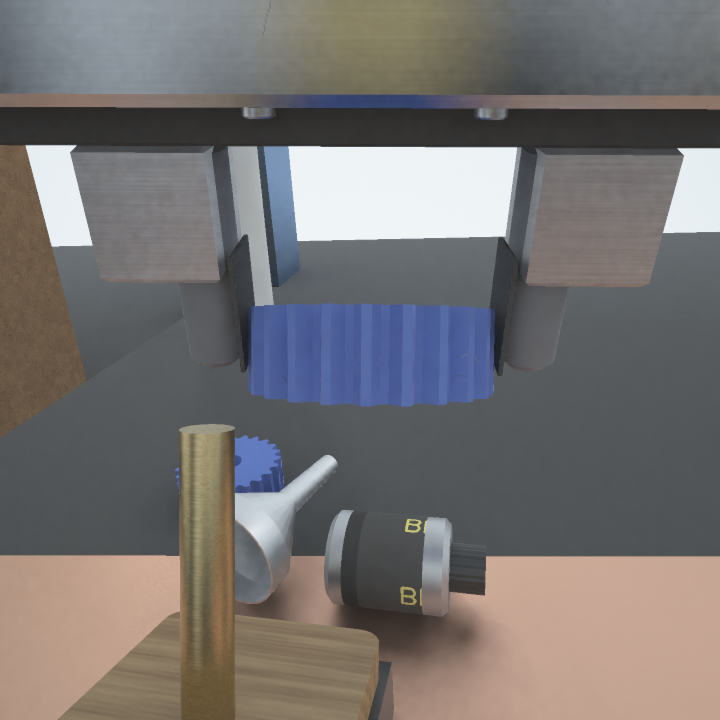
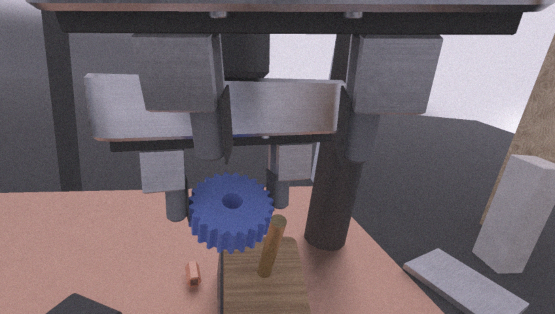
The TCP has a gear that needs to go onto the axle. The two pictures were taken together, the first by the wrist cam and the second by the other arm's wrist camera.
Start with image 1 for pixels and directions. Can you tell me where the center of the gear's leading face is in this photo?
(370, 390)
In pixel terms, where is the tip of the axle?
(207, 428)
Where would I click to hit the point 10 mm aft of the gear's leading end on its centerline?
(371, 342)
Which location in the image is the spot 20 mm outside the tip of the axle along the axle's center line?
(207, 333)
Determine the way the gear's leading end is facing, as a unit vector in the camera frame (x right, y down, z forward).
[-0.01, 1.00, 0.05]
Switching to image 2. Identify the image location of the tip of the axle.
(278, 220)
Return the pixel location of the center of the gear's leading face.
(229, 219)
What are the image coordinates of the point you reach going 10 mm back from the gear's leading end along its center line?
(231, 208)
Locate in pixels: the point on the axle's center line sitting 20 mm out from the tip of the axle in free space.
(284, 200)
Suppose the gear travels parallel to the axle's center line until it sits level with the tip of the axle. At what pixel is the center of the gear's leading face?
(228, 227)
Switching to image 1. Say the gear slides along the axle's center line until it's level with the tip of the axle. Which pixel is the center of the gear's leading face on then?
(369, 431)
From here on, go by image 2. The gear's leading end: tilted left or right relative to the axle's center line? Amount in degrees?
0.0°
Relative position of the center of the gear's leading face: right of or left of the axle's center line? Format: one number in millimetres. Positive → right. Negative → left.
-31
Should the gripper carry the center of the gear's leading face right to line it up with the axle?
Yes
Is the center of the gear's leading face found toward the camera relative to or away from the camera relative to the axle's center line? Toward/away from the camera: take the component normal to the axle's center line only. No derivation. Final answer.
Toward
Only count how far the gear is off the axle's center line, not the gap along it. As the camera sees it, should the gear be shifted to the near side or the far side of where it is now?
the far side
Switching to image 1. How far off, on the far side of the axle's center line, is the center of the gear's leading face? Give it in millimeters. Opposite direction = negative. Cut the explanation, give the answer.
-5
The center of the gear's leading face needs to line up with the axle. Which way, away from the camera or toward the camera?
Away
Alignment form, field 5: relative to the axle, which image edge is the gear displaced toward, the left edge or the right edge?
Right edge
